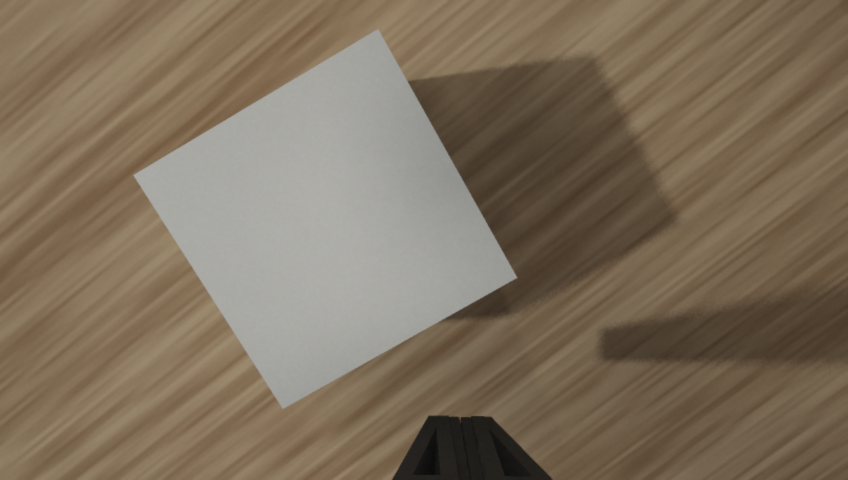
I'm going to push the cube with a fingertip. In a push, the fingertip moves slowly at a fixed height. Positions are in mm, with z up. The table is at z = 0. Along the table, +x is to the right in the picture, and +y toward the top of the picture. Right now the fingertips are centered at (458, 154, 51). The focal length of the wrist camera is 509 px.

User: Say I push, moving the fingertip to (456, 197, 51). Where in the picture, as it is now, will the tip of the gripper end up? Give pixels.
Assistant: (450, 241)

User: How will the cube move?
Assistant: It slides, and turns counterclockwise by about 25° (seen from above).
